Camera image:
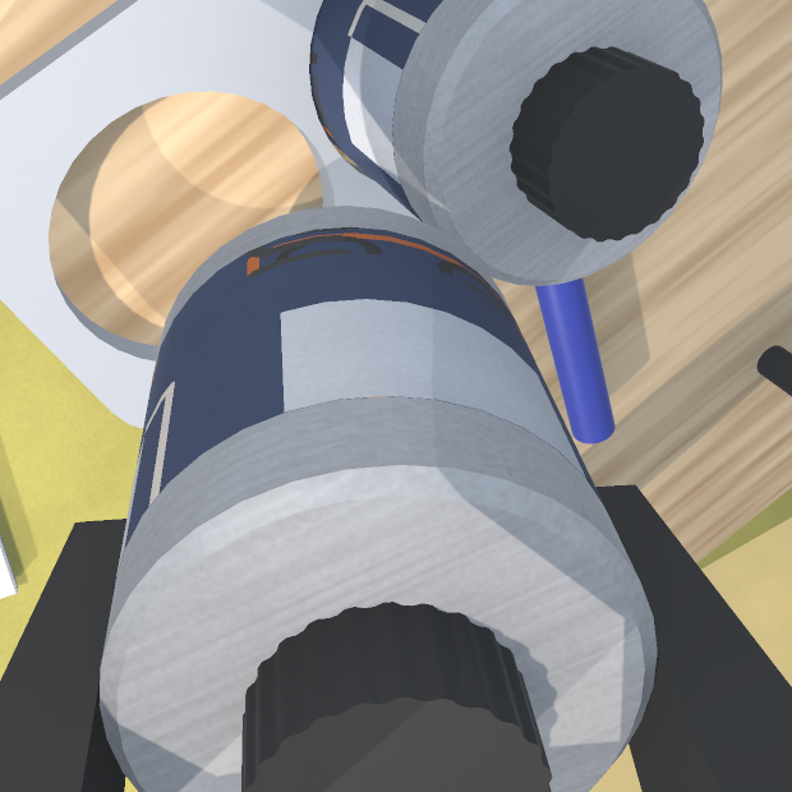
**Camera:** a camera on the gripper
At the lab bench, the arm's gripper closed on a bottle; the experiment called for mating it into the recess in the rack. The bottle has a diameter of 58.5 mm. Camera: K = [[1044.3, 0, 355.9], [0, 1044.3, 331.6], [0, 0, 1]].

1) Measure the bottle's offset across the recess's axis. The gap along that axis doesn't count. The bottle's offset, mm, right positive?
7.9 mm
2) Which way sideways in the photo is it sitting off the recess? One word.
right
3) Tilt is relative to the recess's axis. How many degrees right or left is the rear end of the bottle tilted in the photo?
17° left.
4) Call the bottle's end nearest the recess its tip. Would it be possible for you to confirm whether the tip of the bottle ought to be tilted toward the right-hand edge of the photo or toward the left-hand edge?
It ought to be tilted toward the left-hand edge.
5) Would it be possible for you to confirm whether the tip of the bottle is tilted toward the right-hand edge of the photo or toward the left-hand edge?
It is tilted toward the right-hand edge.
